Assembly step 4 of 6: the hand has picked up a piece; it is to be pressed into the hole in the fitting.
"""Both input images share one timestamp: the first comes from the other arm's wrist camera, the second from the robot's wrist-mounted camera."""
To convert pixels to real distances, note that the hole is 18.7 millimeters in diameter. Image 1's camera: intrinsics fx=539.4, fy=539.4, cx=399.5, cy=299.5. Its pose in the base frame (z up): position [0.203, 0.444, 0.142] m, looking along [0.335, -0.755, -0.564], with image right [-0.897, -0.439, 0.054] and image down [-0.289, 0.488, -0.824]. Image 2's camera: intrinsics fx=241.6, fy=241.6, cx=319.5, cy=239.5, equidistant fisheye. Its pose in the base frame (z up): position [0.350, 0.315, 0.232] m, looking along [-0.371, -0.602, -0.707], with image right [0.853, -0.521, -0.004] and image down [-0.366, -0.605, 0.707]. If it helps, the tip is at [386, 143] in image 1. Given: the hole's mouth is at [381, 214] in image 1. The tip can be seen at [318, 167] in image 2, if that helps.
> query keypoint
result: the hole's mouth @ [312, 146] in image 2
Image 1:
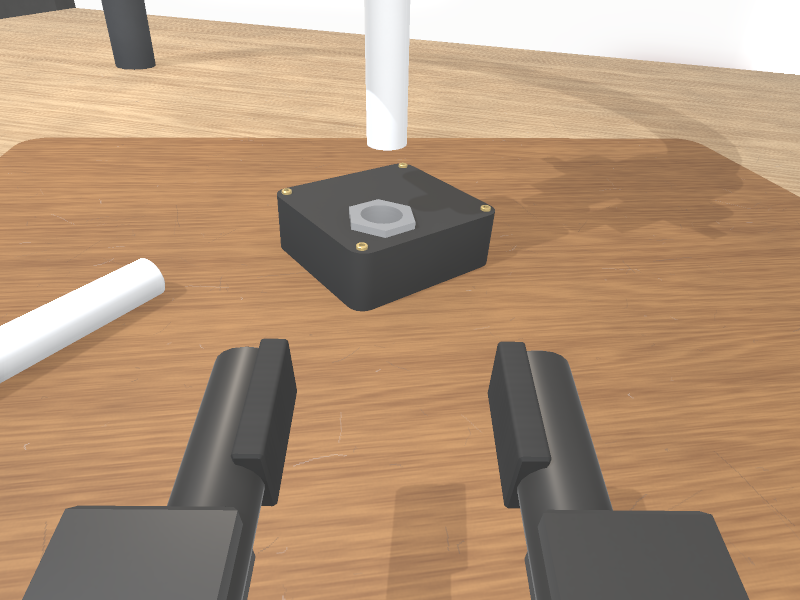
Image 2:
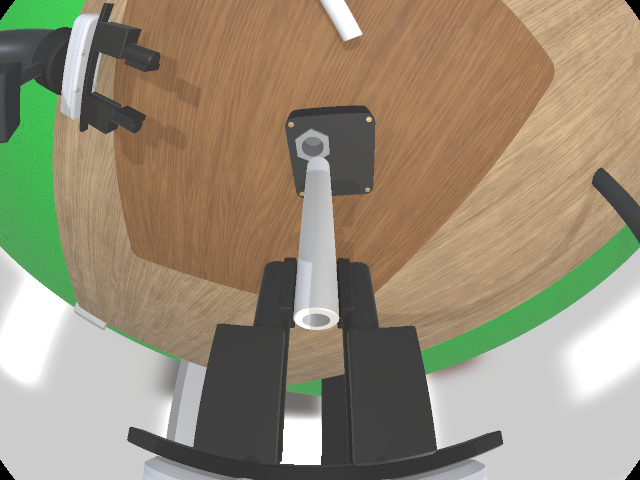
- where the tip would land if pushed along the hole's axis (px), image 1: [384, 208]
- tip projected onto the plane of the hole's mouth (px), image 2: [318, 151]
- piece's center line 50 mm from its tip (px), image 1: [387, 9]
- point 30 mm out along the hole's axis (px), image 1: [384, 147]

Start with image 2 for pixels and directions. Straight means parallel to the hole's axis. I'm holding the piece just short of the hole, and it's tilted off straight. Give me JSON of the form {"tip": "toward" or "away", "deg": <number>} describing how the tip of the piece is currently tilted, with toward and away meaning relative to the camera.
{"tip": "away", "deg": 2}

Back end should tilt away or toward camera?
away

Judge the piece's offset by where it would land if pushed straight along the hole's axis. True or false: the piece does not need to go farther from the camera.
True
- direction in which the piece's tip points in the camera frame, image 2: [0.00, -0.68, 0.74]
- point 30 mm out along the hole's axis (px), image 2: [311, 162]

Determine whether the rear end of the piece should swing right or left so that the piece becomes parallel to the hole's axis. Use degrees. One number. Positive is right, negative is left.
0

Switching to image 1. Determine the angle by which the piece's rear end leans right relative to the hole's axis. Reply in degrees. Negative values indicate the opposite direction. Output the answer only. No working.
-2

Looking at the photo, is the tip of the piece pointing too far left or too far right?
It's pointing too far right.
